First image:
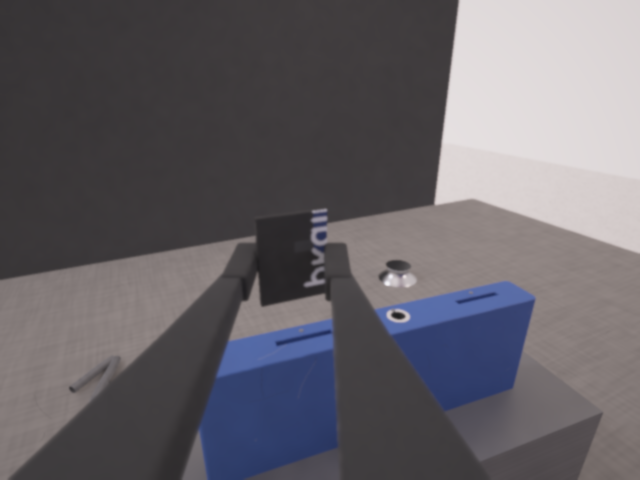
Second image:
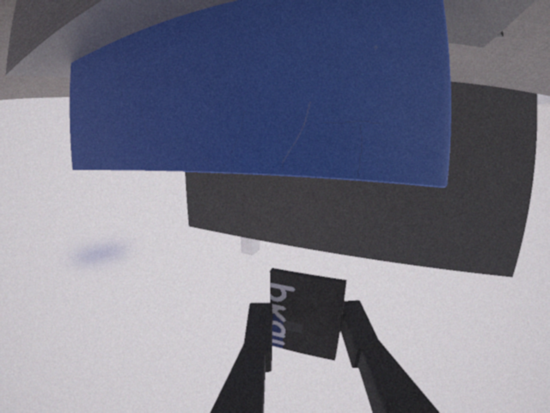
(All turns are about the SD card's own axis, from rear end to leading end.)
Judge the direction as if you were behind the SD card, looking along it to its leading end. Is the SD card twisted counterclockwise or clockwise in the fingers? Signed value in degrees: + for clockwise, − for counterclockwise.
-22
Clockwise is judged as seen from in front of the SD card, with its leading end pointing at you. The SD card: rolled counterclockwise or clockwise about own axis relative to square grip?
Clockwise
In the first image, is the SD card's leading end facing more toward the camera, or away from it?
Away
